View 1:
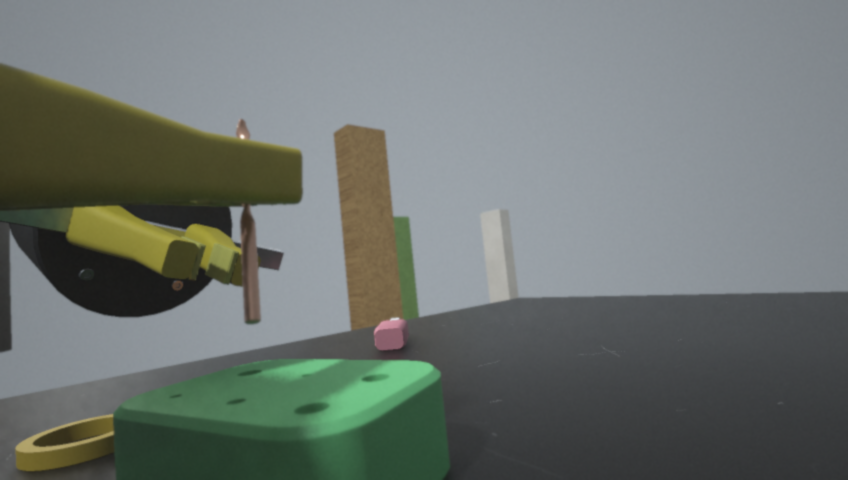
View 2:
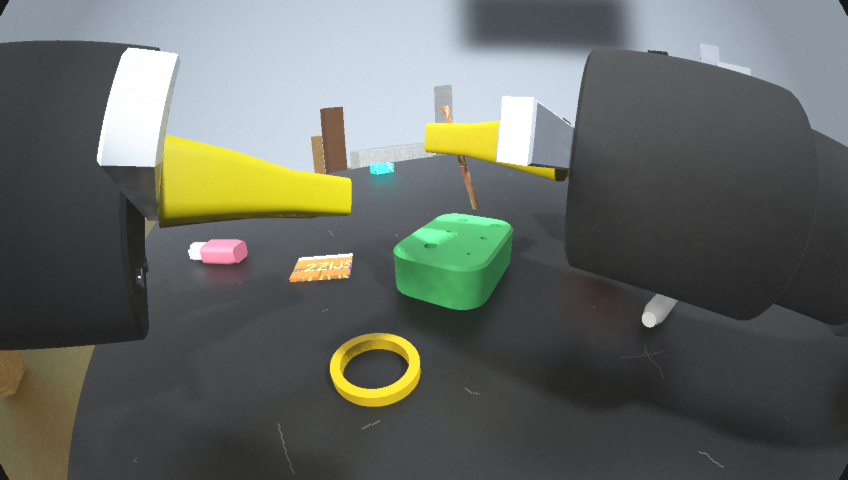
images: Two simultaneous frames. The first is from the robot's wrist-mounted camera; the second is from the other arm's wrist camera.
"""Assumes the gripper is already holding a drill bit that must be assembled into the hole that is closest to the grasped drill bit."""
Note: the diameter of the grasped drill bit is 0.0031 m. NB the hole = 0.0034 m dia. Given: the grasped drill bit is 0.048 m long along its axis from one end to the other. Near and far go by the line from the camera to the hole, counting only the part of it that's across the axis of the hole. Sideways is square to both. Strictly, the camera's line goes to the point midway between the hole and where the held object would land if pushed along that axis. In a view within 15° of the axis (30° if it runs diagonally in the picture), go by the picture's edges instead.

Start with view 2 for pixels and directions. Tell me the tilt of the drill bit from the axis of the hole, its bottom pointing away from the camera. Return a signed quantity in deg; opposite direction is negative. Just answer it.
+9
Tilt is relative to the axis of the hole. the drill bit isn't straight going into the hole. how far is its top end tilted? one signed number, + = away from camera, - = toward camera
-9°
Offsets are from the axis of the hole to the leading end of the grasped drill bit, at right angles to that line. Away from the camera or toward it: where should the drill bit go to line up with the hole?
Toward it
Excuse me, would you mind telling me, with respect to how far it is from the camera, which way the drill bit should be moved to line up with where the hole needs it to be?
Nearer the camera
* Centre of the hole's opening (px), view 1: (236, 401)
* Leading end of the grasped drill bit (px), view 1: (252, 322)
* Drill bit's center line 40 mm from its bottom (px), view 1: (244, 151)
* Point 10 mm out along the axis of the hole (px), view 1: (232, 346)
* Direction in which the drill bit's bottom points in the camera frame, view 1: [0.19, 0.91, -0.36]
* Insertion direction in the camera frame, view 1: [0.10, 0.99, -0.07]
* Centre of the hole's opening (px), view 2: (484, 238)
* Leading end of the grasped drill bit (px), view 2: (476, 208)
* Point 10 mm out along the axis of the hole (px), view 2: (485, 217)
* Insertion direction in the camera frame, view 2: [0.03, 0.92, 0.40]
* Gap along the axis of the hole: 13.7 mm
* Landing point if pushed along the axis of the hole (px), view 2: (475, 236)
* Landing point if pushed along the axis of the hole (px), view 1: (258, 394)
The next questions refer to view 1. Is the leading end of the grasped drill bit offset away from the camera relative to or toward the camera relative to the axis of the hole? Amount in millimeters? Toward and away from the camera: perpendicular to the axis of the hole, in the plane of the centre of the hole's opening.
Away, 2.6 mm
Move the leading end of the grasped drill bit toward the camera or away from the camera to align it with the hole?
Toward
